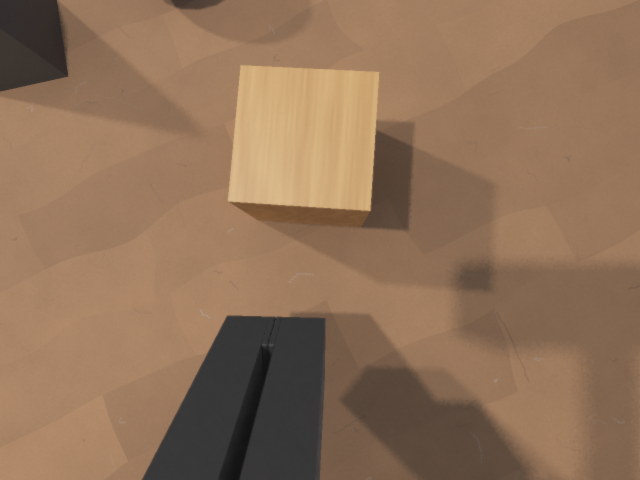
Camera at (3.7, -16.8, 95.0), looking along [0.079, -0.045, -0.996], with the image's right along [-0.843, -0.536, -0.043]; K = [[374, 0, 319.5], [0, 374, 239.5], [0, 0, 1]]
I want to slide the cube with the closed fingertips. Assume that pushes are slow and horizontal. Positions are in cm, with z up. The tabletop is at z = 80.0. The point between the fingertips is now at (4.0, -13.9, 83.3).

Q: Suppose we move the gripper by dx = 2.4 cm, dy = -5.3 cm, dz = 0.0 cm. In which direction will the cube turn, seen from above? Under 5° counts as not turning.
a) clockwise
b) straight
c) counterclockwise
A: b
